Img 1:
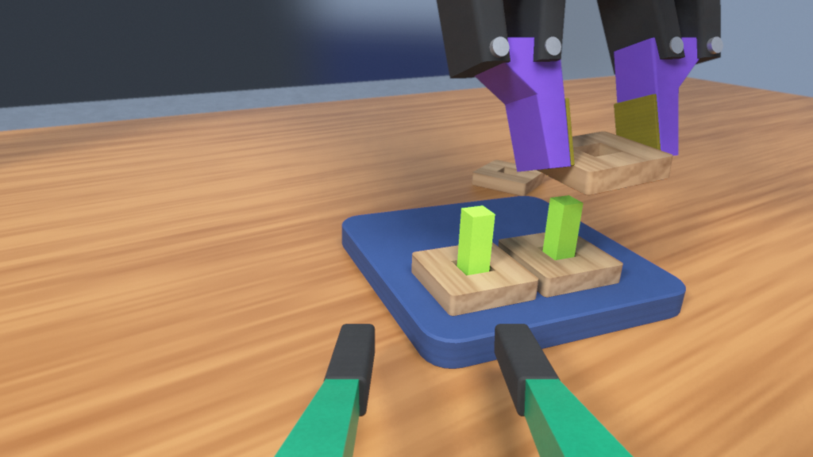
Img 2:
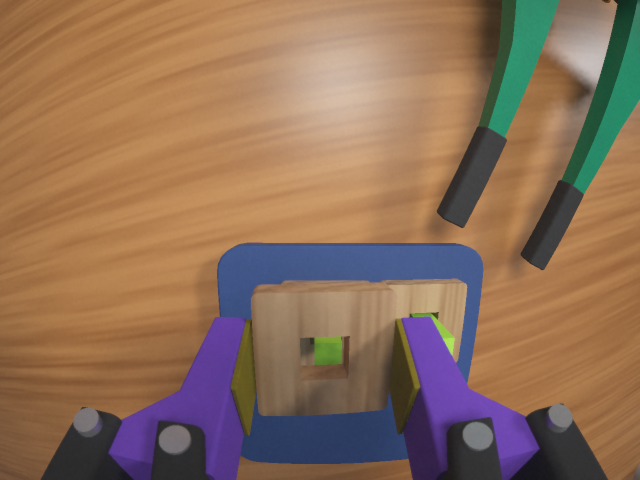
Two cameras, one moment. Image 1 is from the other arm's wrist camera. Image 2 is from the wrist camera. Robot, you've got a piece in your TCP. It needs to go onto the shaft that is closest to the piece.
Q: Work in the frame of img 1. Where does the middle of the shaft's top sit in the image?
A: (566, 200)
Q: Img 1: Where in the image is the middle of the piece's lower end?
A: (595, 171)
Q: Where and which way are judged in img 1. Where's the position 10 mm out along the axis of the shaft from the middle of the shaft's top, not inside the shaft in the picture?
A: (571, 168)
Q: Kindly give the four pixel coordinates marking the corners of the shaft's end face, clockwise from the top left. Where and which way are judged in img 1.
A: (550, 197), (568, 195), (583, 202), (564, 205)
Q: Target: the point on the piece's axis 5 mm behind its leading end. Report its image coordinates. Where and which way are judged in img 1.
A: (597, 154)
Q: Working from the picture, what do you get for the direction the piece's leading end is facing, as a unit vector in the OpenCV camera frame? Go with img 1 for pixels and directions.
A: [0.04, 0.91, 0.42]
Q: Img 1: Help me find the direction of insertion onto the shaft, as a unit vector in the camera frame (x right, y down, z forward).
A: [-0.04, 0.92, 0.39]
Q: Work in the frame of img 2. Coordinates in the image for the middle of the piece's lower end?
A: (321, 345)
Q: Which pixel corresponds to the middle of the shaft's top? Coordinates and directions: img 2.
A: (328, 355)
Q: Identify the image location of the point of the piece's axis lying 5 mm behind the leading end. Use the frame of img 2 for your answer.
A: (324, 355)
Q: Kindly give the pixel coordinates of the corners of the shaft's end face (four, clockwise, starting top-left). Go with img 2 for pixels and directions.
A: (314, 343), (341, 343), (341, 366), (314, 367)
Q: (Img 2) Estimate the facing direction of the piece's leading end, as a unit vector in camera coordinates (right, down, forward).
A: [-0.08, -0.13, 0.99]
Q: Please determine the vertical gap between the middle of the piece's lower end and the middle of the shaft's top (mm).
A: 11 mm
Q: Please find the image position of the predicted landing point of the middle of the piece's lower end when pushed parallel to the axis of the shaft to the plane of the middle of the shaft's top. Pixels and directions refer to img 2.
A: (320, 326)
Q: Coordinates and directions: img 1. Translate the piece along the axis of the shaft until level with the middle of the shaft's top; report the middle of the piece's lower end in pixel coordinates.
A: (589, 208)
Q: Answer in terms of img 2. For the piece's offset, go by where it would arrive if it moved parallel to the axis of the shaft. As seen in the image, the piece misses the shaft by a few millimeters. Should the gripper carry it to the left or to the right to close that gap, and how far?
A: To the right, 1 mm
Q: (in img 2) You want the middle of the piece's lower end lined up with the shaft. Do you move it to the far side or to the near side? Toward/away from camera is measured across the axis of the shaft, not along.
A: far side
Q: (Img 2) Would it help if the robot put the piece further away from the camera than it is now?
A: Yes
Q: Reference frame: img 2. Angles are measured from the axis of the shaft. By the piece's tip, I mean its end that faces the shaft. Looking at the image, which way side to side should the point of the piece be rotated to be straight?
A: Right
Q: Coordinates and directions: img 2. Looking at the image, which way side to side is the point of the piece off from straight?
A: Left
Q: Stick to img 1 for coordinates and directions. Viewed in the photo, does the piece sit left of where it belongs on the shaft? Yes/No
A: No
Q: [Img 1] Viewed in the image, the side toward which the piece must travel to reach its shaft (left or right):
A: Left
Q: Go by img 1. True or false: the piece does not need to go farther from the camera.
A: False
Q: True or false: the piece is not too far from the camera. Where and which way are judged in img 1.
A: True
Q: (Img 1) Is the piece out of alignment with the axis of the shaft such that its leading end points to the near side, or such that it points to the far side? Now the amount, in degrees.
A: far side, 3°
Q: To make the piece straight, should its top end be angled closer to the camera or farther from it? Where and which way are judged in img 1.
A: It should be angled farther from the camera.
